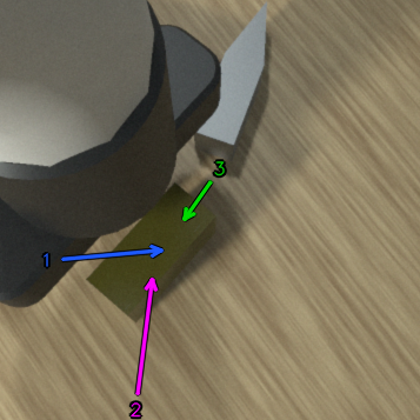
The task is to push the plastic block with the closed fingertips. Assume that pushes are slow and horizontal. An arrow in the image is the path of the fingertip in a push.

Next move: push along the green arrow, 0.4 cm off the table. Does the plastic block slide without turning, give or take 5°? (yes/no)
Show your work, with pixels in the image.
The push goes from (210, 182) to (184, 218).
In the image, it goes mostly down.
The center of mass is at (154, 254). Projected to the push's height, it's at (156, 259).
The push's line passes through the center of mass.
Pushing down, through the center of mass, slides it with almost no turn.
Answer: yes
